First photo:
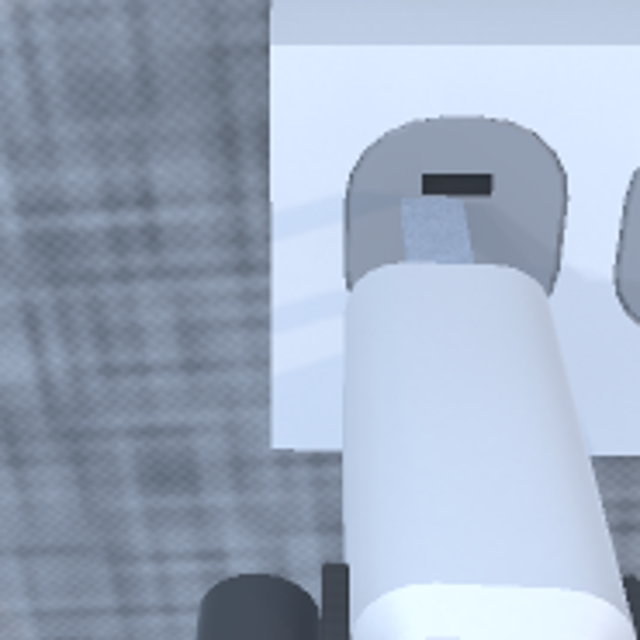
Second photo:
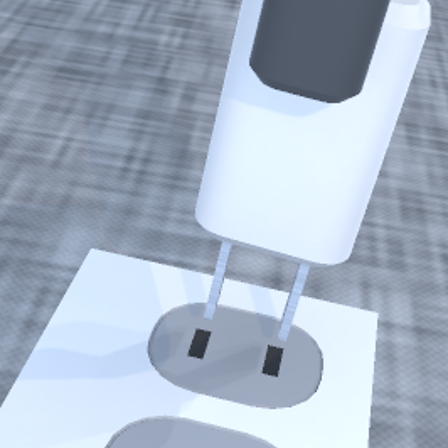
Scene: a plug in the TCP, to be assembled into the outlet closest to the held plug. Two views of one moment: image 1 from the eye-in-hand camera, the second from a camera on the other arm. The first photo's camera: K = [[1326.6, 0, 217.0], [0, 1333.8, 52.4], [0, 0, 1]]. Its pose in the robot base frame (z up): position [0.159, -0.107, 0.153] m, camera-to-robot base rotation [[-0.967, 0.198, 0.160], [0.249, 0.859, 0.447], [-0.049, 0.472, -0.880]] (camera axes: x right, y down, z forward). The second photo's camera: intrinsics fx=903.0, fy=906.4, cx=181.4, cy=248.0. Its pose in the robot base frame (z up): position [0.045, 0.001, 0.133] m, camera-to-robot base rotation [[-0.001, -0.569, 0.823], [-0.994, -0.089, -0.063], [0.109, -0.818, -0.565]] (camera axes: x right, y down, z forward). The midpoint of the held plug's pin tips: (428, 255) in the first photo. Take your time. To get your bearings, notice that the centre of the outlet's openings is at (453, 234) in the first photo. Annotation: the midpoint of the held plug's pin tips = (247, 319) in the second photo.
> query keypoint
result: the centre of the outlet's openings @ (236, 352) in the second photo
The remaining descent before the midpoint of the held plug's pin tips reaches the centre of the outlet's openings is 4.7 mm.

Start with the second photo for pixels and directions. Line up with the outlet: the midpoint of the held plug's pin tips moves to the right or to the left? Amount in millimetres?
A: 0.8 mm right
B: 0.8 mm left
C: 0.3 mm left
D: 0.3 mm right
B
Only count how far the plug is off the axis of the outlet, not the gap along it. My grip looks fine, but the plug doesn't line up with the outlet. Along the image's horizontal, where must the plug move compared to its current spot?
To the left of it.
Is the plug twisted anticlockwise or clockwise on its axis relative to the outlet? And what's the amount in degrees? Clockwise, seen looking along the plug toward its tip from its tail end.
0°
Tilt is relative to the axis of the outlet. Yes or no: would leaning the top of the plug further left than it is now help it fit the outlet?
yes
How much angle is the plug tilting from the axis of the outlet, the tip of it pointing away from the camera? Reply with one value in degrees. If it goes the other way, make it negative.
-1
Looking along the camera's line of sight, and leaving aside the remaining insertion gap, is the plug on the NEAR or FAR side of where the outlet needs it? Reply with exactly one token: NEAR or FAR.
FAR
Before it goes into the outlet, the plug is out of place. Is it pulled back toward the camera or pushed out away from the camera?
Pushed out
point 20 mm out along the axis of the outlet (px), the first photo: (476, 358)
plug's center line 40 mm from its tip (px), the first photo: (462, 535)
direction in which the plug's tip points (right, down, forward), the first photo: [0.08, -0.41, 0.91]
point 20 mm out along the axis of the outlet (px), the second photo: (254, 255)
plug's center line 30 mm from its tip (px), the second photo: (290, 165)
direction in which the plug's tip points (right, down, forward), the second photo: [-0.18, 0.81, 0.55]
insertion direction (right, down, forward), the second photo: [-0.11, 0.82, 0.57]
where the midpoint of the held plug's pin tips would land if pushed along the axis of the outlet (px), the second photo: (242, 341)
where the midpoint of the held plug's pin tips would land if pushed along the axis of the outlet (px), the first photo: (424, 228)
